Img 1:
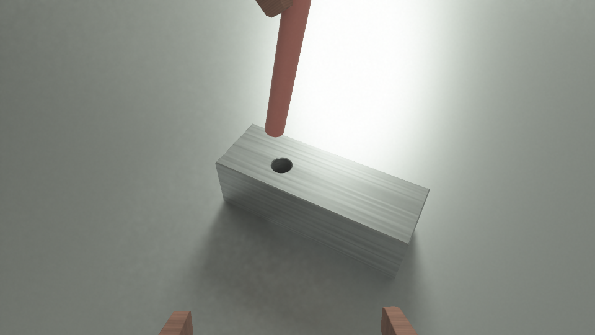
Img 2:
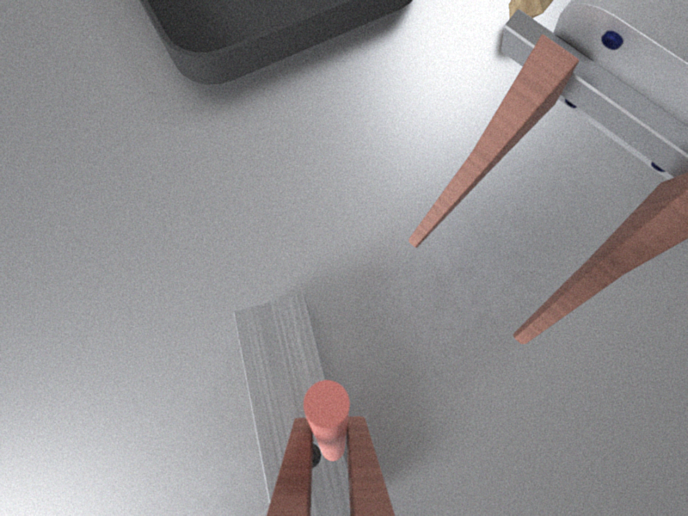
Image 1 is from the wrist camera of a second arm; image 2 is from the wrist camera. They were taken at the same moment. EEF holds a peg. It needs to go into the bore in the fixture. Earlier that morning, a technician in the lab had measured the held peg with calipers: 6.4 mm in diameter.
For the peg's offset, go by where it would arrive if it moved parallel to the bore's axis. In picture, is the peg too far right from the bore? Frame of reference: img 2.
Yes
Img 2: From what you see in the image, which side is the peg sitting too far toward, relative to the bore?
The right
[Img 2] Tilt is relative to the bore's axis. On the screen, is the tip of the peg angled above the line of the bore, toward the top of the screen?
No
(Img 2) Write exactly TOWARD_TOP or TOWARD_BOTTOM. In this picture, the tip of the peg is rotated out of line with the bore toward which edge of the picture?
TOWARD_BOTTOM
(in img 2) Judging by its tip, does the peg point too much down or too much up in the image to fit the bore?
down
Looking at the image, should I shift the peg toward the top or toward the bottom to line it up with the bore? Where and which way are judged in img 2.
Shift it toward the bottom of the image.
